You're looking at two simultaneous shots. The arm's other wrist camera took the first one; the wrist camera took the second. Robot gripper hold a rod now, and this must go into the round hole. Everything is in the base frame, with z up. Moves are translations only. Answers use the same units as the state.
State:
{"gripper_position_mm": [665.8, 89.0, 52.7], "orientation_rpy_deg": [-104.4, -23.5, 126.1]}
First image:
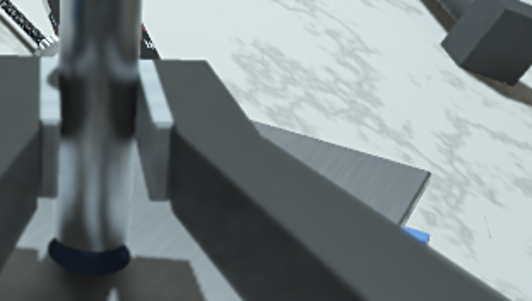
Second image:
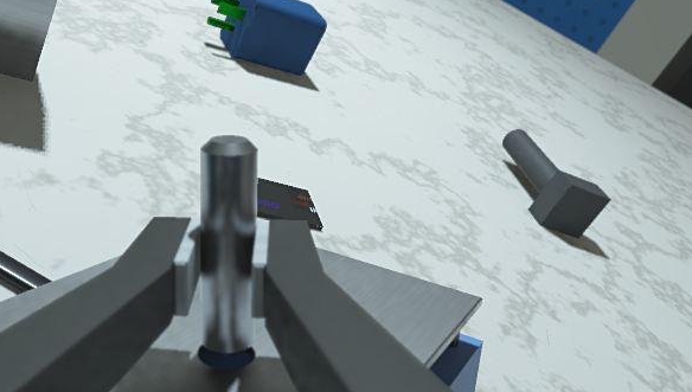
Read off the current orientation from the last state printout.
[-104.4, -23.5, 126.1]
